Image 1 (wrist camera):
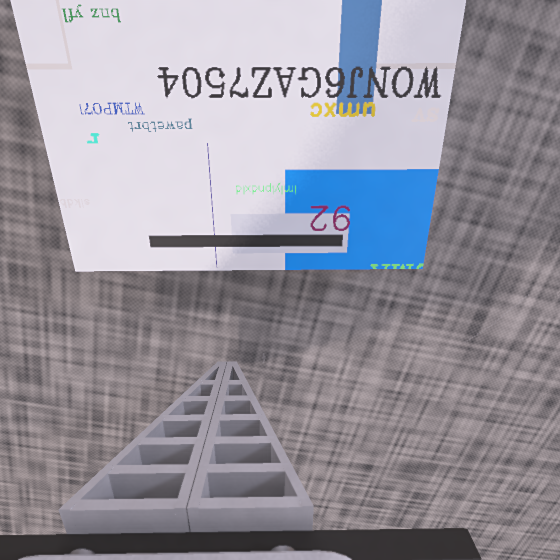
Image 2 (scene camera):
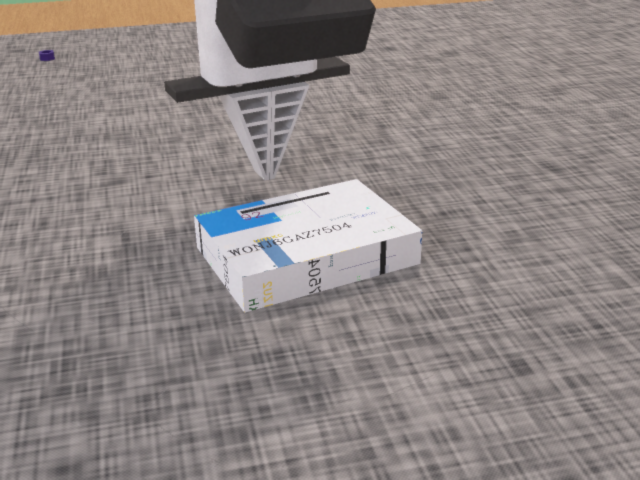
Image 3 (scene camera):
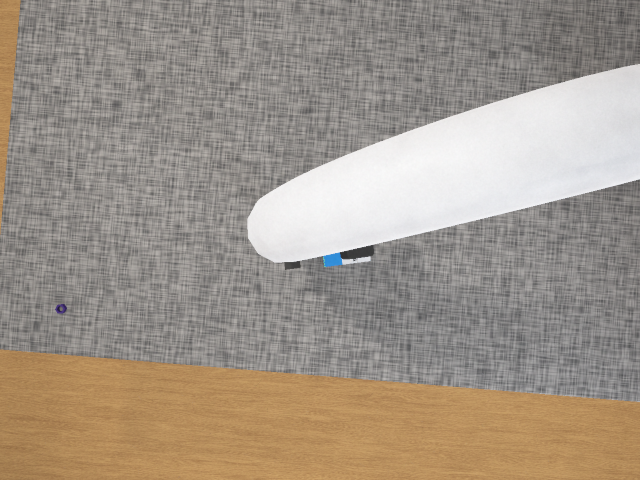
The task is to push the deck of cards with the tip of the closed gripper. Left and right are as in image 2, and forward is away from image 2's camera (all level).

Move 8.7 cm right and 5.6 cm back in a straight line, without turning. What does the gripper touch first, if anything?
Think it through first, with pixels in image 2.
Path of the gripper's tip: [264, 174] to [423, 217]
Height above the table: 1.3 cm to 1.3 cm
After 4.0 cm, a finger hits the deck of cards at [329, 185].
Answer: The deck of cards
